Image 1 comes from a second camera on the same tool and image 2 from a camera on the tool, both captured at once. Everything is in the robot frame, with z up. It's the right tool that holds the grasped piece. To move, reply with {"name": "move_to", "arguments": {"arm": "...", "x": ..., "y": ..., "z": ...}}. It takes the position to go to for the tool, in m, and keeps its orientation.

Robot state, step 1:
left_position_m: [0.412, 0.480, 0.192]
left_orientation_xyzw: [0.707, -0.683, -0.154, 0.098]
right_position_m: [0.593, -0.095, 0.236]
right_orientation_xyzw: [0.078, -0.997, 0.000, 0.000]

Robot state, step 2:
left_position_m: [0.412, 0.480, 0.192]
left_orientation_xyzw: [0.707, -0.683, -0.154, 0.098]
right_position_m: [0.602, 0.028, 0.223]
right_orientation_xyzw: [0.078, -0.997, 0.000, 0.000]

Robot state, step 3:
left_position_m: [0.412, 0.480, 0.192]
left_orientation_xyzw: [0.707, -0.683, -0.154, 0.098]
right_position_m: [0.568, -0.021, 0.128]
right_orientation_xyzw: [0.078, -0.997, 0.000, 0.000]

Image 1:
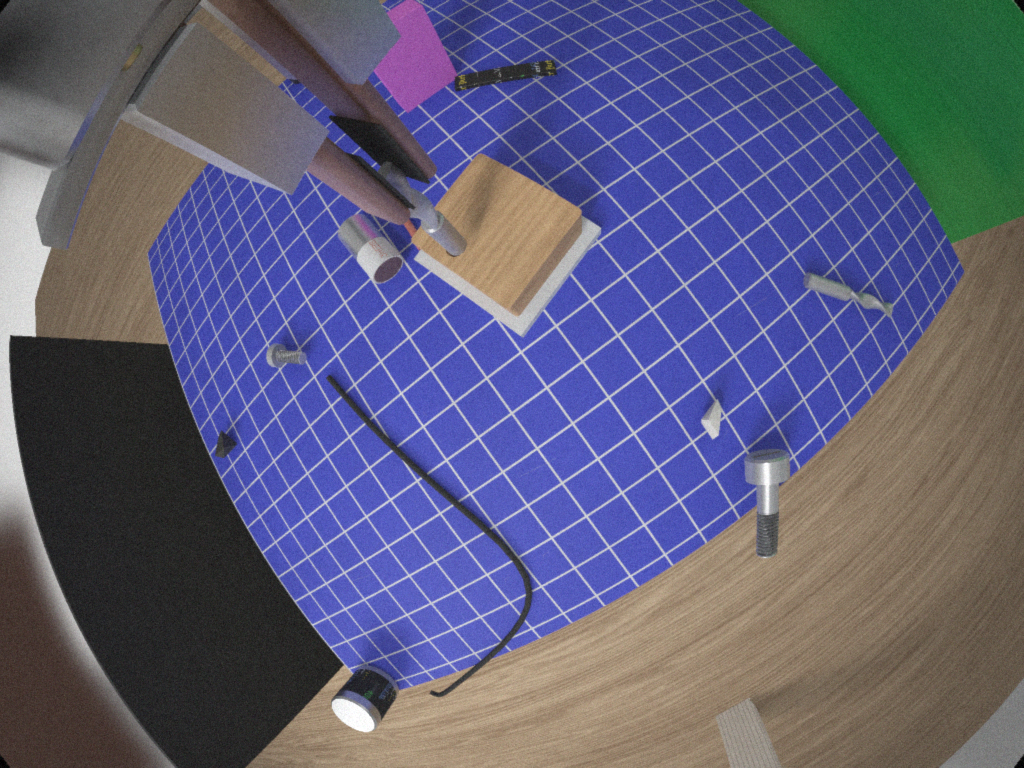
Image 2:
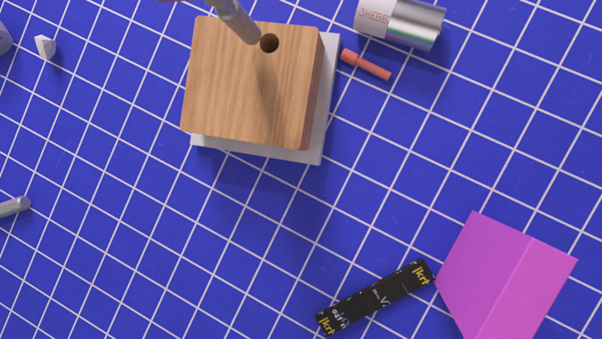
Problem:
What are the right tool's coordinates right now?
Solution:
[0.568, -0.021, 0.128]

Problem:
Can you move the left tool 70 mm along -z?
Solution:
{"name": "move_to", "arguments": {"arm": "left", "x": 0.412, "y": 0.480, "z": 0.122}}

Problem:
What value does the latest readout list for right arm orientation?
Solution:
[0.078, -0.997, 0.000, 0.000]
